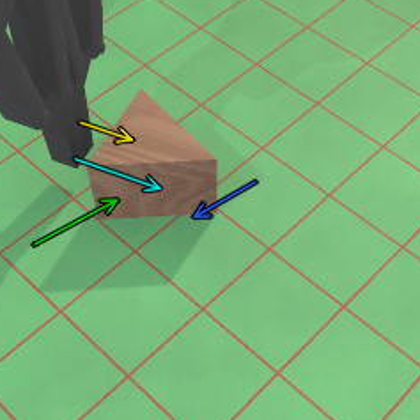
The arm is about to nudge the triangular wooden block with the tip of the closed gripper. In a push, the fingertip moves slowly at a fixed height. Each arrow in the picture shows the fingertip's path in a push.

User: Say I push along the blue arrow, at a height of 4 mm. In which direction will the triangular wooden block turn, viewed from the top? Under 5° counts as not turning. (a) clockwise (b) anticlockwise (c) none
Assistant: a
